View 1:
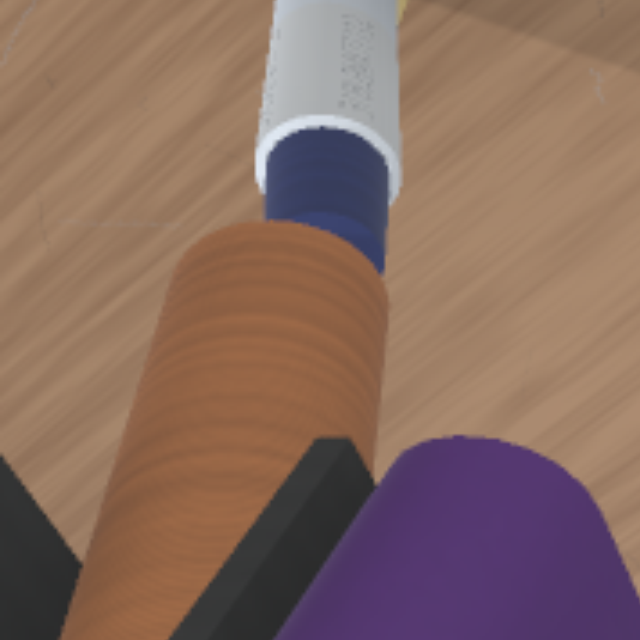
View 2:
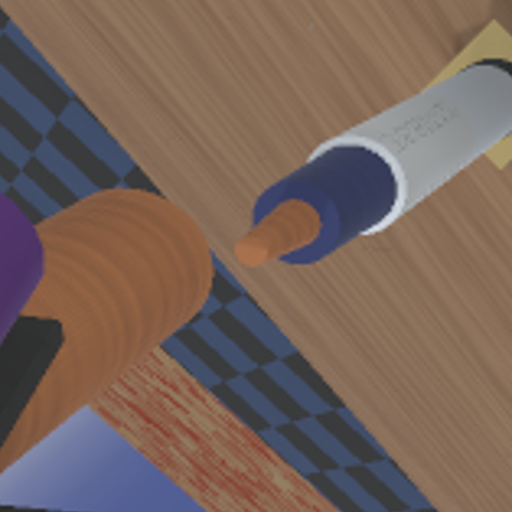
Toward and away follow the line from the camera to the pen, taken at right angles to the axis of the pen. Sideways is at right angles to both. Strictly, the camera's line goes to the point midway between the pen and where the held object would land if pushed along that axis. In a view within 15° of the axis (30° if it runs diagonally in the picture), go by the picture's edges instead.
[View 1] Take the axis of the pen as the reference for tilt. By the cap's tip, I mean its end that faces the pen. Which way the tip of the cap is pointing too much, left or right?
It points too much to the right.

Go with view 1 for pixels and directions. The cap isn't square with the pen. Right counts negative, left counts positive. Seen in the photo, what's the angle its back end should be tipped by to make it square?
-3°

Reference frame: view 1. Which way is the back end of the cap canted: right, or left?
It's canted left.

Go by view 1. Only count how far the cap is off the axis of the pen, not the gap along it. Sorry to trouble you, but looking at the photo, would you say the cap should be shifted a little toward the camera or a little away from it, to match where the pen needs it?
away

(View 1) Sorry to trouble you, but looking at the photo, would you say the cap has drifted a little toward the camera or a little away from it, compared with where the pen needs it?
toward

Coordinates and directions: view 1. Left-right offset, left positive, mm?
2.3 mm

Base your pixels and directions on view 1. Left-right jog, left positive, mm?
-2.3 mm

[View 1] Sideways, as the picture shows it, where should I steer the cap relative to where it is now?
Further right

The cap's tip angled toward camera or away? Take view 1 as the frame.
toward

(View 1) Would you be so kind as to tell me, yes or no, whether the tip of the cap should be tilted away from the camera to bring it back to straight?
Yes

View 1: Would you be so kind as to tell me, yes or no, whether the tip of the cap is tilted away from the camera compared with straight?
No
